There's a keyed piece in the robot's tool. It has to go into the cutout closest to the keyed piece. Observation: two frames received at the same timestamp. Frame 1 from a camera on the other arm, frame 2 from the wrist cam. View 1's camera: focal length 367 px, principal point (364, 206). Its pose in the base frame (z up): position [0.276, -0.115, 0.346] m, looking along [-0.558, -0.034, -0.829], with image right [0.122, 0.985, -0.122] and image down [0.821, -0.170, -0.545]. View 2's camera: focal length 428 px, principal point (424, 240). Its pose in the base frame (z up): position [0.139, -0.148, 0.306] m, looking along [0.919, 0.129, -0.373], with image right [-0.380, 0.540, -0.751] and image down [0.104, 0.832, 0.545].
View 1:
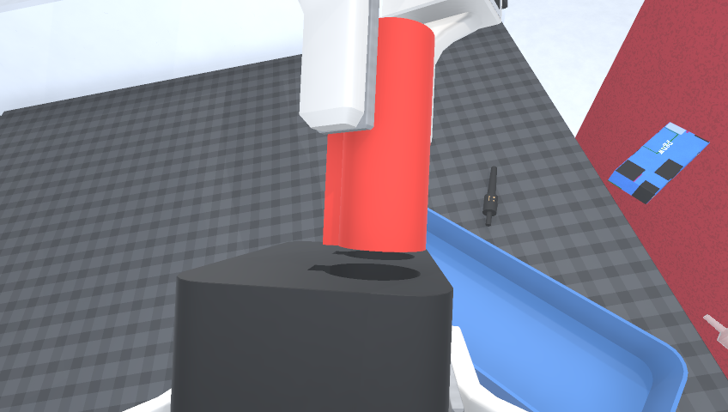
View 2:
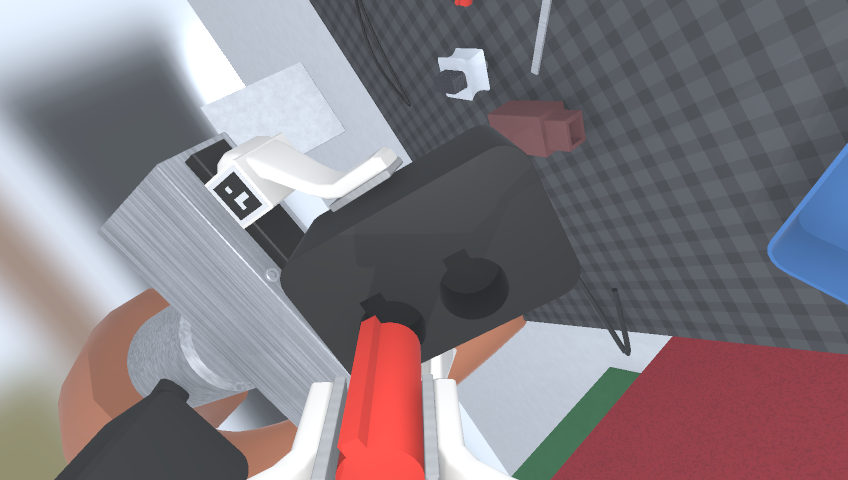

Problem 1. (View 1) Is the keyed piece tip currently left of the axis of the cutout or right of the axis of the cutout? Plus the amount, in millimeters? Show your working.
Tip at (381, 246), cutout at (371, 270)
Gap along the axis ≈ 4.7 mm
Pushed straight in, it lands at (380, 272)
Its miss has a component of 8.7 px right
Scale that way ≈ 5.52 px/mm
Offset = 8.7 / 5.52 = 1.6 mm
Answer: 1.6 mm right
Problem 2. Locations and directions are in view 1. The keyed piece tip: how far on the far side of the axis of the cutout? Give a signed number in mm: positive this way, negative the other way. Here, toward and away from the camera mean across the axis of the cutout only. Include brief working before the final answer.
View 1: tip at (381, 246), cutout at (371, 270)
View 2: tip at (390, 348), cutout at (392, 330)
Let g be the gap along the axis, d the offset away from view 1's camera, and s the offset to the right in view 1
s ≈ 1.6 mm
In view 1 it looks 4.3 mm out along the axis: 0.99 g + 0.17 d = 4.3
In view 2 it looks -0.4 mm across the axis (right is positive): 0.79 d + 0.62 s = -0.4
Solving: g = 4.6 mm, d = -1.8 mm
Answer: -1.8
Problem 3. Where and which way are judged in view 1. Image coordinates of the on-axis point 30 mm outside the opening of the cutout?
(378, 107)
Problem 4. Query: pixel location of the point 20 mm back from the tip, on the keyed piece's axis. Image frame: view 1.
(386, 135)
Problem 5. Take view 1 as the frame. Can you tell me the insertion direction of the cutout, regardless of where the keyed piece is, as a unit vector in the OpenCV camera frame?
[-0.04, 1.00, -0.01]
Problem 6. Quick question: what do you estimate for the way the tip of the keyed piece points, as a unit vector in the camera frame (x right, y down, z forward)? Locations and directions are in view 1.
[-0.05, 1.00, -0.01]
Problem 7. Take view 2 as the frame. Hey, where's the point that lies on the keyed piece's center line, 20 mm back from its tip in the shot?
(385, 406)
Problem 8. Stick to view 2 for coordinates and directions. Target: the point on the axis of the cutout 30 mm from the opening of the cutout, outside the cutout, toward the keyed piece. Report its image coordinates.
(386, 417)
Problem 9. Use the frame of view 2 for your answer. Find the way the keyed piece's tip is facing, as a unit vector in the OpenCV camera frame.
[-0.03, -0.38, 0.92]
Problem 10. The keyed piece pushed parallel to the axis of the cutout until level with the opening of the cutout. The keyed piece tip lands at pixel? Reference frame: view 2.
(390, 337)
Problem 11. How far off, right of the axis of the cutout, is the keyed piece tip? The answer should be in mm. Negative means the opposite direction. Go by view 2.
-0.4
